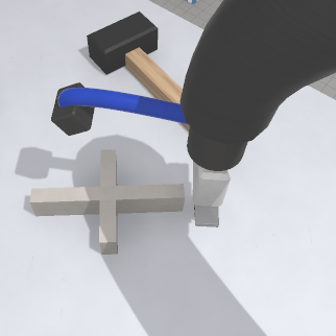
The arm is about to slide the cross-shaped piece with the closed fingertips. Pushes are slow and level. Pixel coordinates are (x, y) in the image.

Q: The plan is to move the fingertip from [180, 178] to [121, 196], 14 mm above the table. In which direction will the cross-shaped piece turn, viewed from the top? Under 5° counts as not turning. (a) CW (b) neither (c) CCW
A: a
